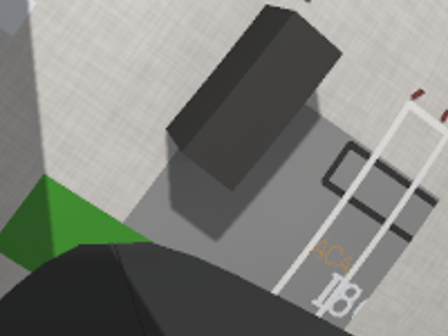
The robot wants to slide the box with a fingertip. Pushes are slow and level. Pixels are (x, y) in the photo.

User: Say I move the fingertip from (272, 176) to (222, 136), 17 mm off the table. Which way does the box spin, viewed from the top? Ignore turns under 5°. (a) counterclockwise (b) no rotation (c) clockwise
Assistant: c
